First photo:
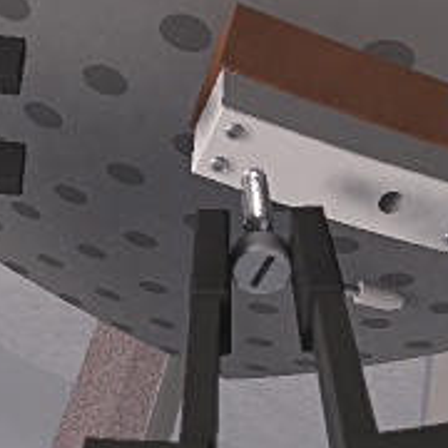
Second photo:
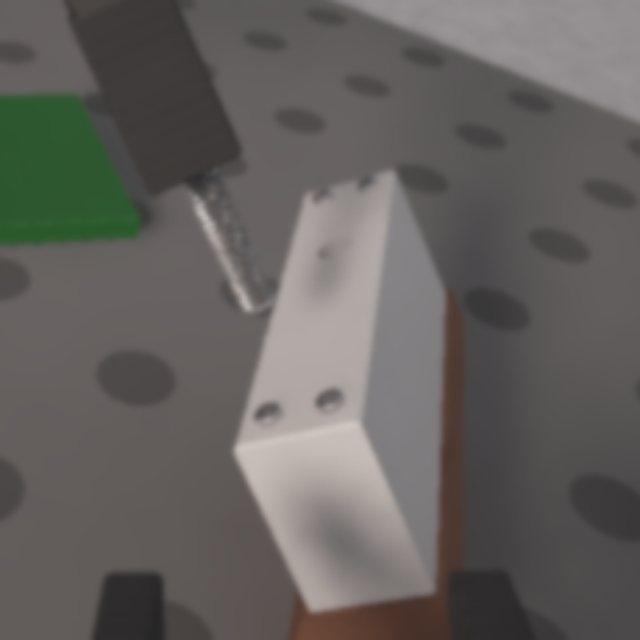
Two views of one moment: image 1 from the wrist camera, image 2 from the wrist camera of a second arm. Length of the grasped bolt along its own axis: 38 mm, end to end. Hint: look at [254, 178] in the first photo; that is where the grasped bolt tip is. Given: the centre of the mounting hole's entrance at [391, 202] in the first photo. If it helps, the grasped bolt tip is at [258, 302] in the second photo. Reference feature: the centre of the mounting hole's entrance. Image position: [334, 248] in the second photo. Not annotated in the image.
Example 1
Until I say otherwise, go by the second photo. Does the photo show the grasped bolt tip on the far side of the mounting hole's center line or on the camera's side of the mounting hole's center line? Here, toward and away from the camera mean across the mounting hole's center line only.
camera's side
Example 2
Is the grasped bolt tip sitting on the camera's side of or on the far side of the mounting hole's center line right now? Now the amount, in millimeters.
37.8 mm to the camera's side
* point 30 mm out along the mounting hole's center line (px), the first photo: [419, 263]
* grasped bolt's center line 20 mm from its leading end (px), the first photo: [258, 221]
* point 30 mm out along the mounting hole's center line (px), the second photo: [274, 110]
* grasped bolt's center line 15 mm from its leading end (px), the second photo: [220, 219]
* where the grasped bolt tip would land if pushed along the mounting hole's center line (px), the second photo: [296, 386]
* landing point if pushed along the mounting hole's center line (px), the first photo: [252, 150]
